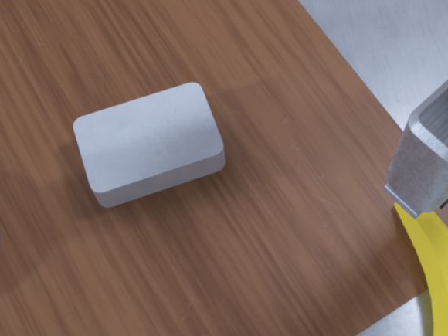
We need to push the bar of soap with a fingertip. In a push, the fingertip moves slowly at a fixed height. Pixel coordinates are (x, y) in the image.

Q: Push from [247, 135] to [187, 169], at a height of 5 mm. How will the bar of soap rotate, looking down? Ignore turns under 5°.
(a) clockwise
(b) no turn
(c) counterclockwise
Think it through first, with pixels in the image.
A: In the image, it goes mostly left.
The center of mass is at [150, 144]. Projected to the push's height, it's at [152, 149].
The push's line passes below the center of mass.
Pushing left, below the center of mass, turns it clockwise.
Answer: a
